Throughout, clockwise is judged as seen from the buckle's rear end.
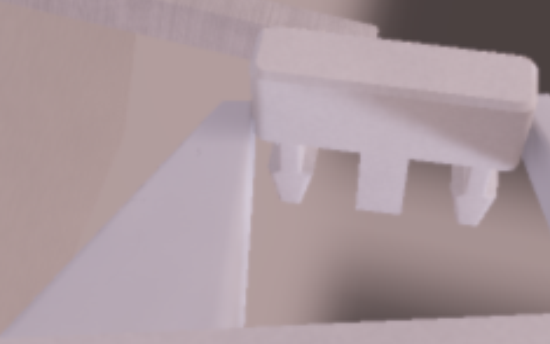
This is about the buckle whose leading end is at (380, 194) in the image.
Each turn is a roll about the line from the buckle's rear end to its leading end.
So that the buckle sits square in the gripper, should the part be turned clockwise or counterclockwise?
counterclockwise
